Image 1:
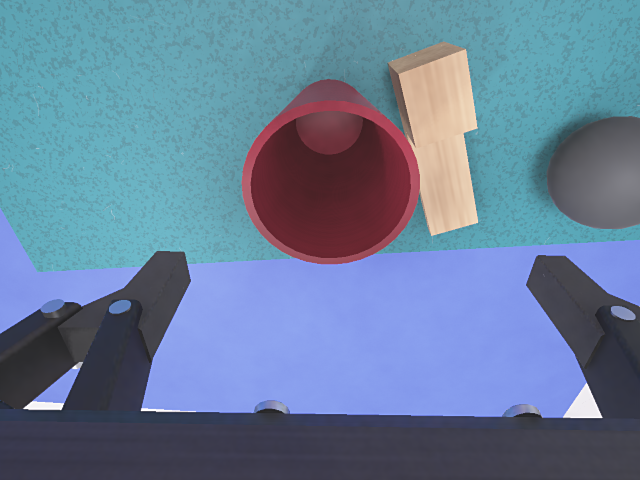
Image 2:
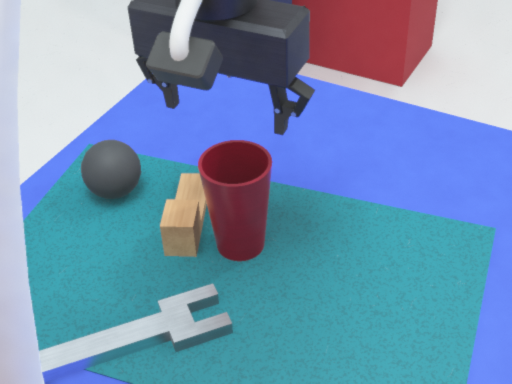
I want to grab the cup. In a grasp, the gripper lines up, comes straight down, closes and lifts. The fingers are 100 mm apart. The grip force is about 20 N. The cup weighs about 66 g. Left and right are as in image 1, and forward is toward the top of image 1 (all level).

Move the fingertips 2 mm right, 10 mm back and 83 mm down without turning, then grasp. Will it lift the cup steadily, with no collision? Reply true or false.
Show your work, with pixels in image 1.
Open fingertips: (248, 184) and (452, 186)
Their height above the table: 72 mm
Way in: clear.
The fingers overlap it by 36 mm from their tips.
Width at the pads: 68 mm
Once gripped, the pads press on it about 10° from head-on.
Weight: about 66 g
Center of mass: (329, 147), 13 mm horizontally from the middle of where it's gripped
The pads can hold that.
Answer: true
